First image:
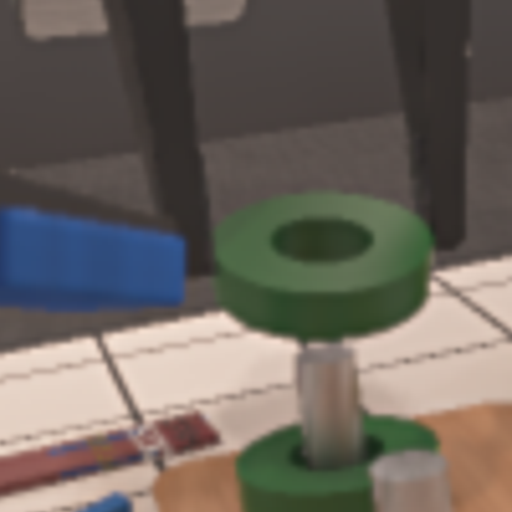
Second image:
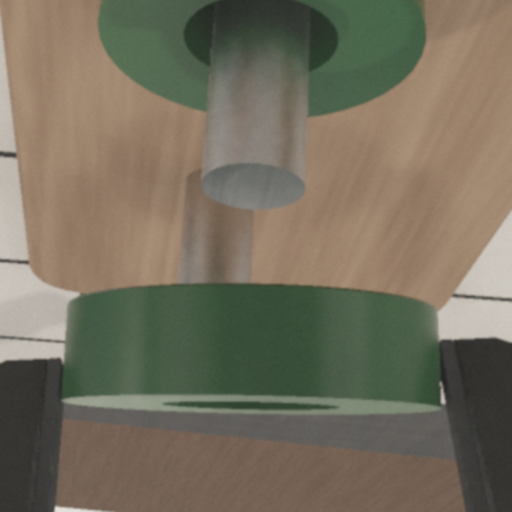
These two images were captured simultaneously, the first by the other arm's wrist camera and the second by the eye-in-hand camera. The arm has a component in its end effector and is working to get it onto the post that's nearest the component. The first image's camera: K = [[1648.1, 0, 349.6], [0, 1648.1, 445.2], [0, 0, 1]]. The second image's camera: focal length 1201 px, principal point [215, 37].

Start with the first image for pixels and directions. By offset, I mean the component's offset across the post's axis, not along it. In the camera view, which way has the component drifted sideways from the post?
To the right

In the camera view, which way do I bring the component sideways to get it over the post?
To the left

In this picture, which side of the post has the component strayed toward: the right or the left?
It has strayed toward the right.

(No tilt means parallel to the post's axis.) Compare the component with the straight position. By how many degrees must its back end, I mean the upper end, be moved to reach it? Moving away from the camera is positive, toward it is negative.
+12.5°

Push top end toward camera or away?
away

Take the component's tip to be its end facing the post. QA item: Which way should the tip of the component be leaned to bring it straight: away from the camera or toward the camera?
The tip should be leaned 12.5° toward the camera.

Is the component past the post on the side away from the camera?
No

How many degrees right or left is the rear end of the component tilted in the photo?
5.8° right.

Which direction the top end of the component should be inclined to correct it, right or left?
It should be inclined to the left.

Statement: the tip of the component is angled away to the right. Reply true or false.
false
